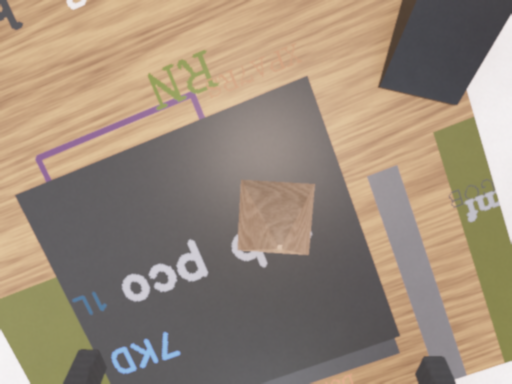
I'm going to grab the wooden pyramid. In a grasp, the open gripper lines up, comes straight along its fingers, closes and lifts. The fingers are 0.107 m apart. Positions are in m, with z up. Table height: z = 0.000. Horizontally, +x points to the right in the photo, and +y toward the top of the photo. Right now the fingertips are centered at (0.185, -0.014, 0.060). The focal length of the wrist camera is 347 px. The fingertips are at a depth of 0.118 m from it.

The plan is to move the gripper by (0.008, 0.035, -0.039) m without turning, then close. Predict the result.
It's held firmly, and lifts cleanly.

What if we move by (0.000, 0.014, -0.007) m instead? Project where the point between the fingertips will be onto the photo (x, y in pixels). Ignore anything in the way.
(260, 313)

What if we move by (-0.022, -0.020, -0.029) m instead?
(209, 358)

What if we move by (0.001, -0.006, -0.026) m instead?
(263, 334)

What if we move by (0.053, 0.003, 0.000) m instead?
(418, 354)

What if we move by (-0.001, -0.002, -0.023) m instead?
(257, 329)
